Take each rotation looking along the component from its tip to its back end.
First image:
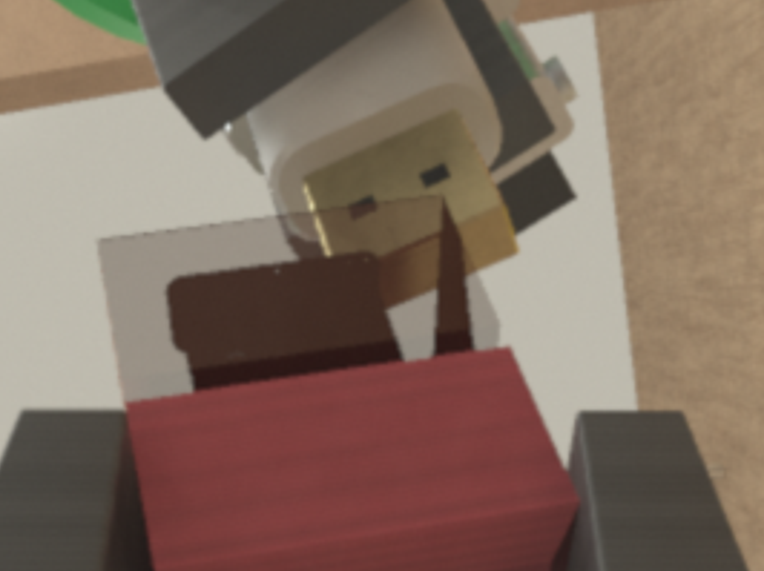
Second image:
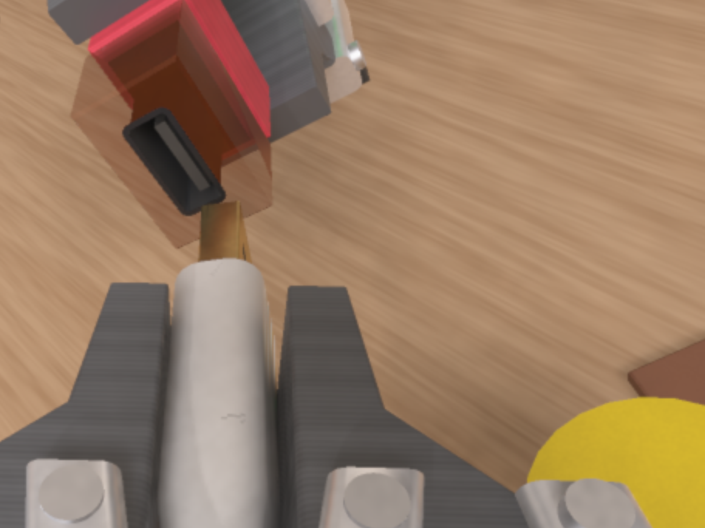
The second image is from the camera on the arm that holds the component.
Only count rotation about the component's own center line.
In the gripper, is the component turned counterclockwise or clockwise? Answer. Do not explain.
Clockwise
